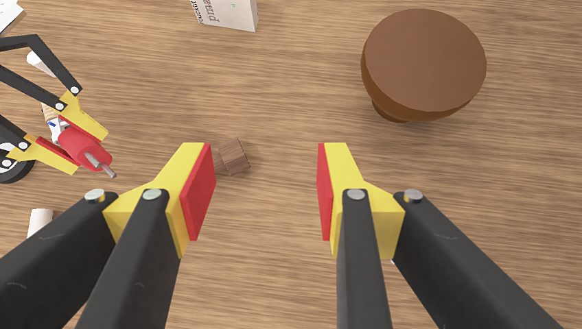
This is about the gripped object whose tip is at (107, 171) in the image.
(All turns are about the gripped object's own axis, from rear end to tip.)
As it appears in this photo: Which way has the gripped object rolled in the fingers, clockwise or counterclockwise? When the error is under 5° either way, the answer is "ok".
Clockwise

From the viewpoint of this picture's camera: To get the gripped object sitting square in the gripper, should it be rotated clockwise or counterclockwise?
Counterclockwise

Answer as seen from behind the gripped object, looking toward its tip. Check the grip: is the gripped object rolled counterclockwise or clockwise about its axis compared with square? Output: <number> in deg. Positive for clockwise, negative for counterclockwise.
-8

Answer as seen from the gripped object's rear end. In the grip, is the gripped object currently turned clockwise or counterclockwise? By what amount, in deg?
Counterclockwise, 8°
